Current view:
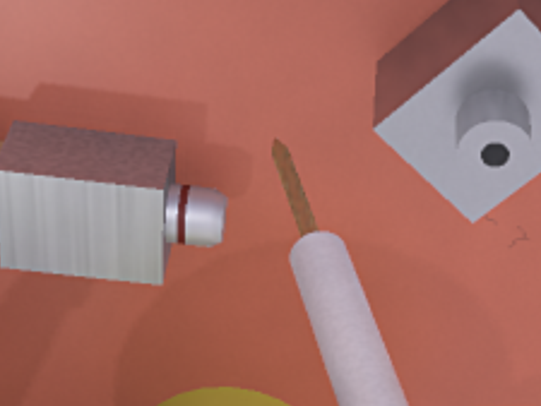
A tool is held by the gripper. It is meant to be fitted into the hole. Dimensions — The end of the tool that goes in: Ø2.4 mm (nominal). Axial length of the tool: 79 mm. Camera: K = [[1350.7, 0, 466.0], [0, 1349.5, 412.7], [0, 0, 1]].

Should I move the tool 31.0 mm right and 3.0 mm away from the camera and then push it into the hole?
No. Tilt the tool's back end 15 degrees left, pivoting on its tip. Then make that move, and push it straight in.
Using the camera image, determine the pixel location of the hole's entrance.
(495, 155)
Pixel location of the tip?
(275, 138)
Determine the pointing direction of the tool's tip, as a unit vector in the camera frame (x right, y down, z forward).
[-0.29, -0.65, 0.70]
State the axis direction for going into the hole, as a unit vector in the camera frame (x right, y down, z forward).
[-0.02, -0.67, 0.74]
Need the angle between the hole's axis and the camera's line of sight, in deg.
31 degrees
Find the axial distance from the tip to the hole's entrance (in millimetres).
3.6 mm
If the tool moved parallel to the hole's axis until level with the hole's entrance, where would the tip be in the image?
(277, 125)
